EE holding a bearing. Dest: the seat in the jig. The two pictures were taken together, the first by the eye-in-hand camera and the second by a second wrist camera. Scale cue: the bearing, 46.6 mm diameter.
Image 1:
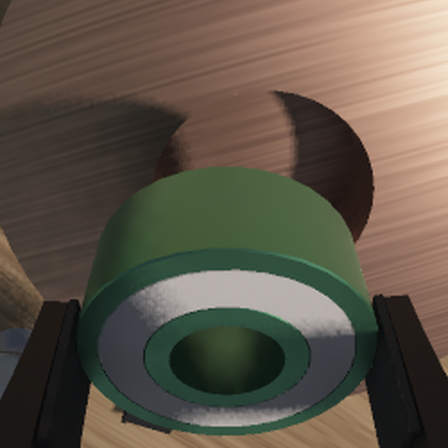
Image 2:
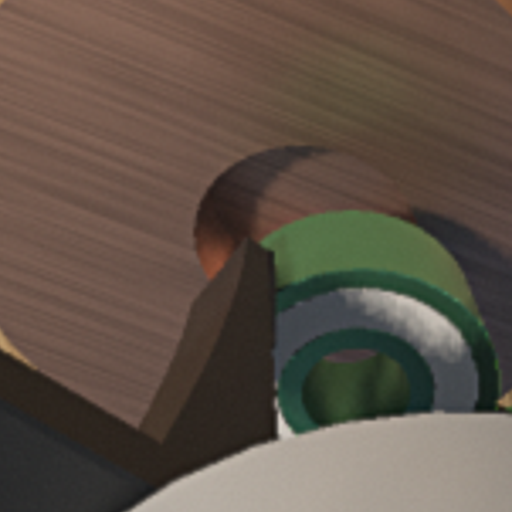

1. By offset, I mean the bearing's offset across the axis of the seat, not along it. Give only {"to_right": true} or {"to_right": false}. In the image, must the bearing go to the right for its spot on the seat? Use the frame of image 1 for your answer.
{"to_right": true}
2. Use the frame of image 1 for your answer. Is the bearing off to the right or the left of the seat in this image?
The left
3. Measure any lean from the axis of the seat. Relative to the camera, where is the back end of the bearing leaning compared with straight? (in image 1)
Away from the camera
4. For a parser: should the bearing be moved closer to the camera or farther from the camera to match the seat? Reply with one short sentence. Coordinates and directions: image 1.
It should be moved closer to the camera.
